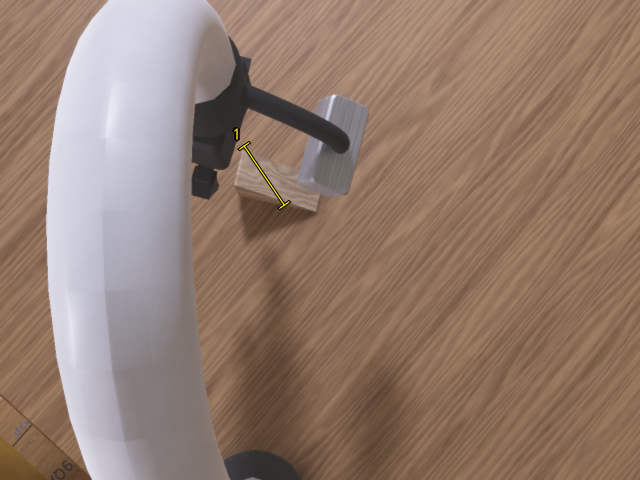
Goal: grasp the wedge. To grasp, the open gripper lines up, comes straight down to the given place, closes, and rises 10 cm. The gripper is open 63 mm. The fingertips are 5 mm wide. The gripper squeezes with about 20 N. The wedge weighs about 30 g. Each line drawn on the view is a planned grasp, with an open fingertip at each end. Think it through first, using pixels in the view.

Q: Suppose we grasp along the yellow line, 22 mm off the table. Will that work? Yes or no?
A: Open fingertips: [244, 146] and [284, 205]
Way in: clear.
The fingers overlap it by 19 mm from their tips.
They meet a corner or a slope.
That's too steep for friction to hold.
Answer: No
